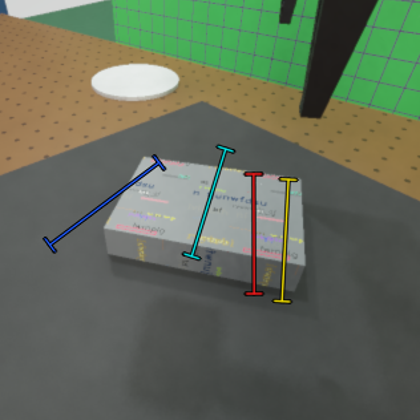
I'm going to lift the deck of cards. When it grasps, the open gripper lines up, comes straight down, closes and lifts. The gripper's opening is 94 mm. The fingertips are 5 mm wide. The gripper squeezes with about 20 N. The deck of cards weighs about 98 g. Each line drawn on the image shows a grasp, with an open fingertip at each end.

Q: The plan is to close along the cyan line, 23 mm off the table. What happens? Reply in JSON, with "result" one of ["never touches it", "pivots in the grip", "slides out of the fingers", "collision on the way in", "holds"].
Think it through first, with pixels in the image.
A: Open fingertips: (191, 256) and (225, 149)
Way in: clear.
Between the pads: nothing. They close 4 mm short of it.
Answer: {"result": "never touches it"}
